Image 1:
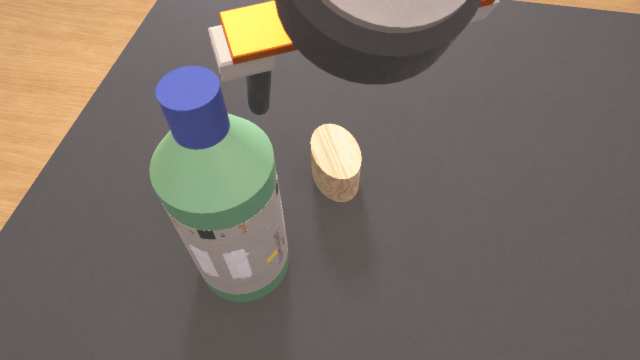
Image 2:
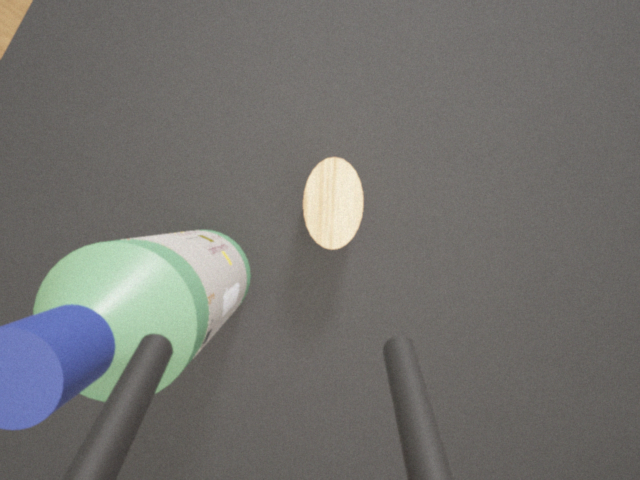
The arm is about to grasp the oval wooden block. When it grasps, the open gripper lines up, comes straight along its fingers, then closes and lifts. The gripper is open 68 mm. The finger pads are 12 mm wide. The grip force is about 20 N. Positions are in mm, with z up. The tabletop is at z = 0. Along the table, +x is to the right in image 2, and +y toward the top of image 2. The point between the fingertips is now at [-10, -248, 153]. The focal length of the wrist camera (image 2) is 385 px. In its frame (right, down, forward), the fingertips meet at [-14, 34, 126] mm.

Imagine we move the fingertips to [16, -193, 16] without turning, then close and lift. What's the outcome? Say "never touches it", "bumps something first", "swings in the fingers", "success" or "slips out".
success

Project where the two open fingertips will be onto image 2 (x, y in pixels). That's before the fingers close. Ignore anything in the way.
[287, 195] and [387, 196]

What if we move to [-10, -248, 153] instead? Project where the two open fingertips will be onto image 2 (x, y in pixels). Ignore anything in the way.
[174, 343] and [382, 345]

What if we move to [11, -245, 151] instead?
[241, 333] and [445, 335]

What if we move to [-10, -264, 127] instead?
[200, 360] and [370, 362]
